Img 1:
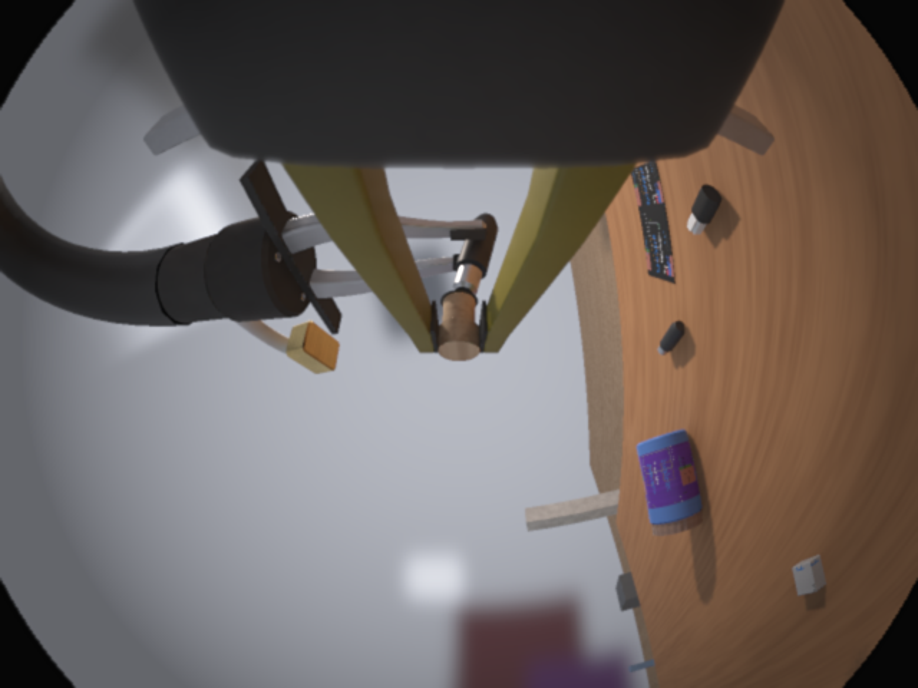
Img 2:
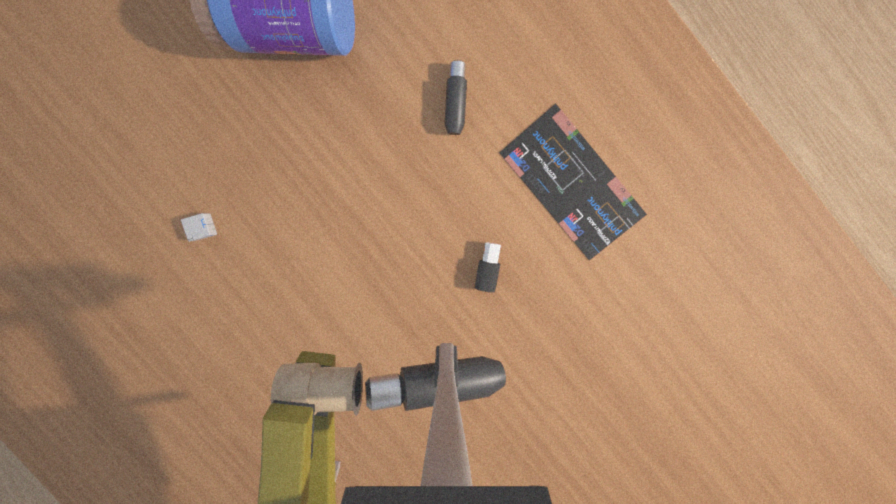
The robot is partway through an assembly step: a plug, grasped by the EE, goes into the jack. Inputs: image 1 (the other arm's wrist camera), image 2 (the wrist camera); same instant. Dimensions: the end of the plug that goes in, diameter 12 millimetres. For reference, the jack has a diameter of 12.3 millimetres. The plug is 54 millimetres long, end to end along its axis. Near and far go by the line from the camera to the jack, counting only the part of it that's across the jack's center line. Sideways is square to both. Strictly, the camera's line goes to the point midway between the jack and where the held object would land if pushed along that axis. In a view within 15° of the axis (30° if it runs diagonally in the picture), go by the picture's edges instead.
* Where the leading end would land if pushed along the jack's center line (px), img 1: [464, 295]
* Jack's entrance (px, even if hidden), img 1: [459, 301]
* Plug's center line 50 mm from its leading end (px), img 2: [491, 375]
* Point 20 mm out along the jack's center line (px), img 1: [459, 270]
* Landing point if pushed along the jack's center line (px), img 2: [360, 394]
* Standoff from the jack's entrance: 2 mm
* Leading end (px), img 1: [464, 292]

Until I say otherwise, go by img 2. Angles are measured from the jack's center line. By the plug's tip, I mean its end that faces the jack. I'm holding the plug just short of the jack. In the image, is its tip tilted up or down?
Down

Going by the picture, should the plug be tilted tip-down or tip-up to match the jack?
tip-up
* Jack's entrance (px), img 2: [358, 388]

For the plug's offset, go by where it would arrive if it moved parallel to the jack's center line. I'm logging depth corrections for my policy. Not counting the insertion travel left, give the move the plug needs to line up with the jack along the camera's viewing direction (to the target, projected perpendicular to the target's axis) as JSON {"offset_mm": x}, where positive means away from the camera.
{"offset_mm": -5}

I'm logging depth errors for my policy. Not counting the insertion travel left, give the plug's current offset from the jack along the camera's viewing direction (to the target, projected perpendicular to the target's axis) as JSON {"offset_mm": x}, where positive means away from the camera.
{"offset_mm": 5}
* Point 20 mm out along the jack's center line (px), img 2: [414, 387]
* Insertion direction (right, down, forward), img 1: [-0.01, 0.86, -0.50]

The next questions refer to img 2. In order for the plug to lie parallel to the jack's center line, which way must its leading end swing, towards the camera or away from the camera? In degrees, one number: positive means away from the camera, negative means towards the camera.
+12.1

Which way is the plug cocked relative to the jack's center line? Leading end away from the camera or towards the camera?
Towards
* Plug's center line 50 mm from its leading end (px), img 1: [485, 224]
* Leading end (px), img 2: [365, 394]

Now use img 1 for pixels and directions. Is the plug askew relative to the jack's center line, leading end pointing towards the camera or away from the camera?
Away

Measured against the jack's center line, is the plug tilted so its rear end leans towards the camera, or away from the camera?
Towards
